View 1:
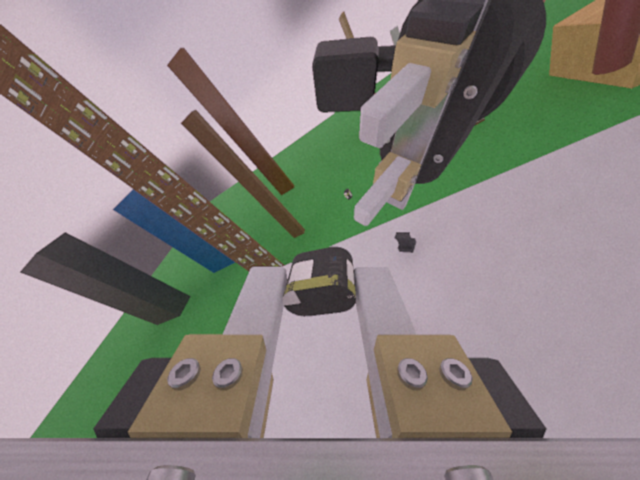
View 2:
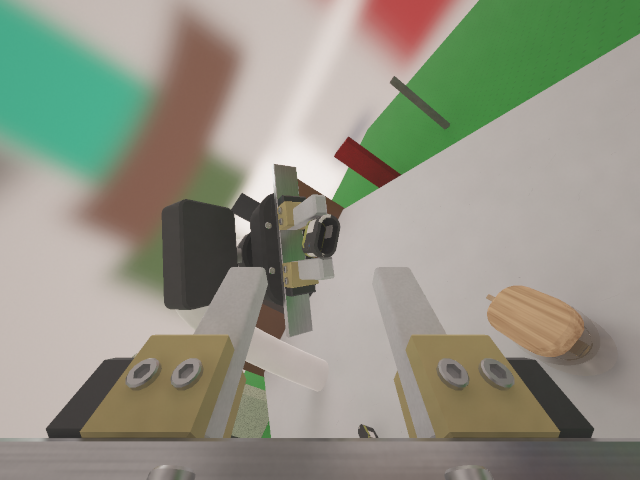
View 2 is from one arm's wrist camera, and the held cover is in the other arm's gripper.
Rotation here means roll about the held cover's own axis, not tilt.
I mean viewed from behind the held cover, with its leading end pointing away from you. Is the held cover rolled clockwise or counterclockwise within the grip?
Counterclockwise
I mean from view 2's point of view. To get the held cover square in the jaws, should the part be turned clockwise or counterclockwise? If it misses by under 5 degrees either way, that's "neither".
Counterclockwise
